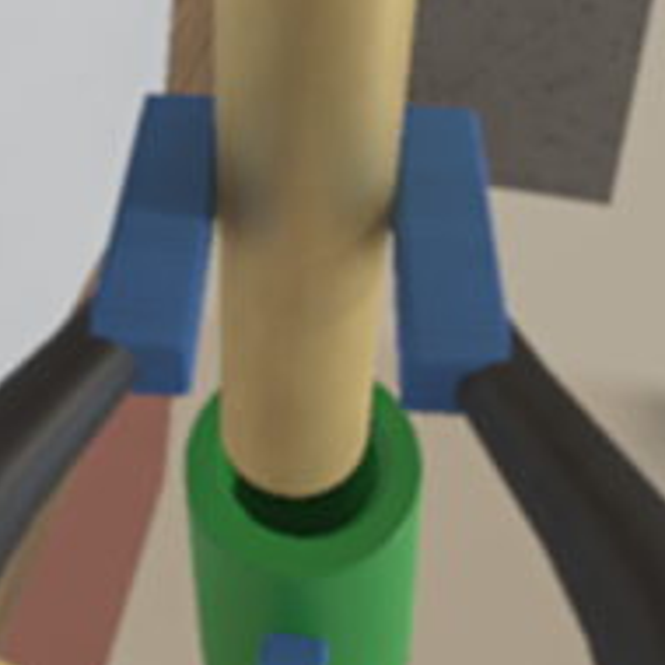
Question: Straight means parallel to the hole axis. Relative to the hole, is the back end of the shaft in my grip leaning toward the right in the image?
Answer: Yes

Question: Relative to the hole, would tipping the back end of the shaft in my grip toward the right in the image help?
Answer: No

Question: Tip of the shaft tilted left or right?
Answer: Left

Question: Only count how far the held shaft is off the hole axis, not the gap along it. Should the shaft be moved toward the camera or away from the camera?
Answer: away from the camera

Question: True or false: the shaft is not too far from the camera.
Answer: True

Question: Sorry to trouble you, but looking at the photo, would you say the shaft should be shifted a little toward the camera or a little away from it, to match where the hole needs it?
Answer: away

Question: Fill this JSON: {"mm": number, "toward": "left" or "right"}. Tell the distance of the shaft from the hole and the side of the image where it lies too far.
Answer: {"mm": 1.1, "toward": "left"}

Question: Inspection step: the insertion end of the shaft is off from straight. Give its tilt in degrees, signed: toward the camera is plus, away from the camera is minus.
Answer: -4.1°

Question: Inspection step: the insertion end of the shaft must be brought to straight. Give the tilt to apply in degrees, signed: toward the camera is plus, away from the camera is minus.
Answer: 4.1°

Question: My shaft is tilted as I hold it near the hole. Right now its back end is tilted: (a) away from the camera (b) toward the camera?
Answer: b
